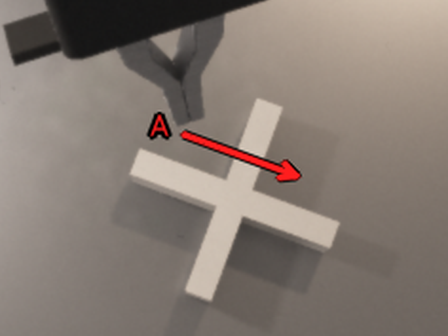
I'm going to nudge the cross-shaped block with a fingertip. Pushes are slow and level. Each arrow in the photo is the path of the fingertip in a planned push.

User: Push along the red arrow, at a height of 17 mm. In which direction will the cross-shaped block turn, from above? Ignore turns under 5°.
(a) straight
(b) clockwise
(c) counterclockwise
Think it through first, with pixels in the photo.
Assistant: The push goes from (184, 134) to (296, 175).
In the photo, it goes mostly right.
The center of mass is at (233, 201).
The push's line passes above the center of mass.
Pushing right, above the center of mass, turns it clockwise.
Answer: b
